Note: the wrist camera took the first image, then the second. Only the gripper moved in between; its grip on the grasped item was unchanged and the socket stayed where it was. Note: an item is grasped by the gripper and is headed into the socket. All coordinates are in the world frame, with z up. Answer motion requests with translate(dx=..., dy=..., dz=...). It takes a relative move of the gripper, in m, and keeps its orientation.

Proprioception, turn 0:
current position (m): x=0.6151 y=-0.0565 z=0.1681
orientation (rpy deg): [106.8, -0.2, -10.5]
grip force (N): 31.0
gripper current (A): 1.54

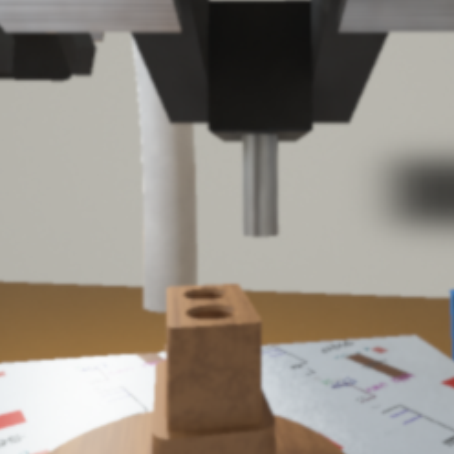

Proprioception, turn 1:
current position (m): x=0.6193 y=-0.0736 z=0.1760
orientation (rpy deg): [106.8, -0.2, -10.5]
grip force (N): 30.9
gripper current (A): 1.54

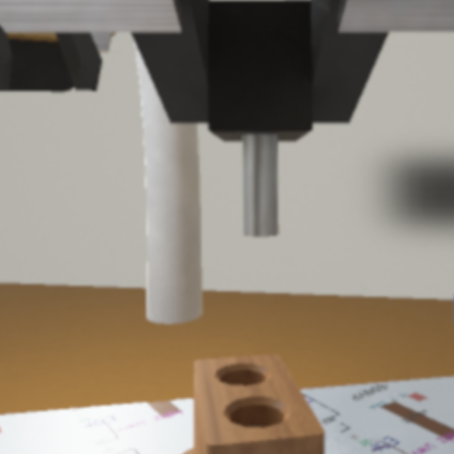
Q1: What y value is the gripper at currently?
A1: -0.0736 m

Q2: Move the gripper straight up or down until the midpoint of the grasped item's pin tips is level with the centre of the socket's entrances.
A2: translate(dx=0.0000, dy=0.0000, dz=-0.0220)

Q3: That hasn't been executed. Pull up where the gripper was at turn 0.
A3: x=0.6151 y=-0.0565 z=0.1681
